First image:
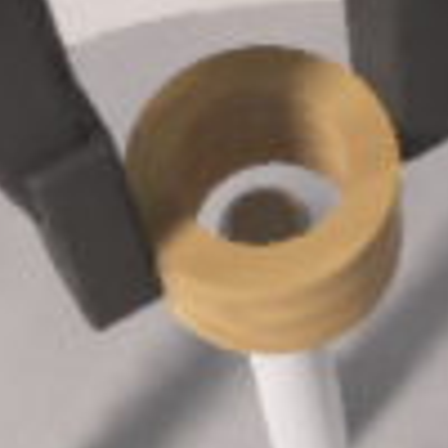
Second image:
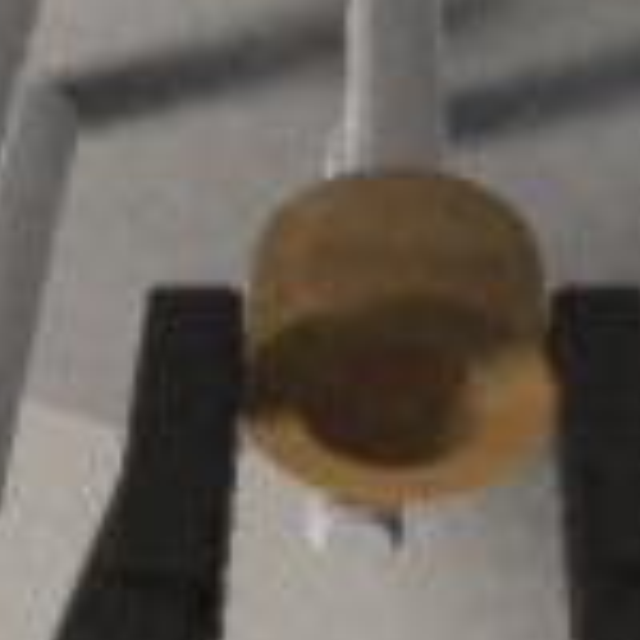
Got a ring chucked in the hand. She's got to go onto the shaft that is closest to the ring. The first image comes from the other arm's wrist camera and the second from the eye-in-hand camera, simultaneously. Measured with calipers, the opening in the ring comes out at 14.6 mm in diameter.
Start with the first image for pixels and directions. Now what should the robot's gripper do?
It's lined up and straight, so slide it straight on.
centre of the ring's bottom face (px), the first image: (275, 237)
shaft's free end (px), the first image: (264, 222)
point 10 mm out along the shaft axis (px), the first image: (253, 171)
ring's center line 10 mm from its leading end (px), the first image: (265, 188)
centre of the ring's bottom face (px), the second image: (396, 273)
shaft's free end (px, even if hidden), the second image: (396, 254)
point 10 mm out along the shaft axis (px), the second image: (396, 344)
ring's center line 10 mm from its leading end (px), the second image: (396, 365)
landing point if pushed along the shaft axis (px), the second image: (396, 271)
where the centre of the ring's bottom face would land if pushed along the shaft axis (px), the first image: (275, 238)
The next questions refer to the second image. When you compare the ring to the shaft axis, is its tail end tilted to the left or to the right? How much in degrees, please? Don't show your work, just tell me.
0 degrees
